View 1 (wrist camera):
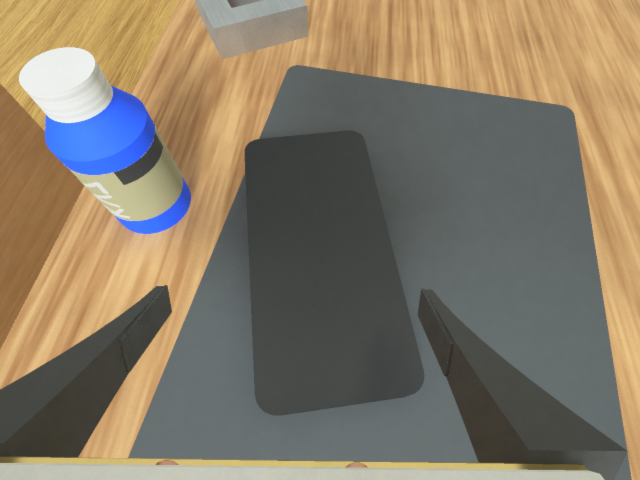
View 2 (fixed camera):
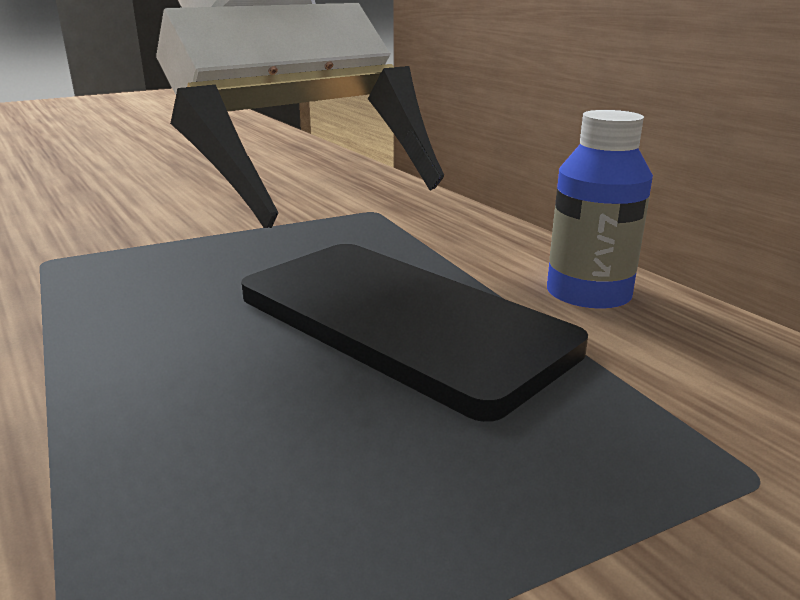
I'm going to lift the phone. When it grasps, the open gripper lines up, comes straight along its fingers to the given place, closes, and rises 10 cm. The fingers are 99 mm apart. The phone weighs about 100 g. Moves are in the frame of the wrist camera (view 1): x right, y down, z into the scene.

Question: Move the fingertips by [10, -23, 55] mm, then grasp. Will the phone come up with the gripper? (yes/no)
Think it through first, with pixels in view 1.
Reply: Open fingertips: [230, 239] and [408, 242]
Their height above the table: 10 mm
Way in: clear.
The fingers overlap it by 7 mm from their tips.
Width at the pads: 79 mm
Once gripped, the pads press on it about 10° from head-on.
Weight: about 100 g
Center of mass: [319, 247]
The pads can hold that.
Answer: yes

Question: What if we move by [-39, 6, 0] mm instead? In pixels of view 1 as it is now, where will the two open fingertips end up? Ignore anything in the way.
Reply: [73, 313] and [322, 316]

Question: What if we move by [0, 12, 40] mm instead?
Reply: [203, 309] and [397, 312]
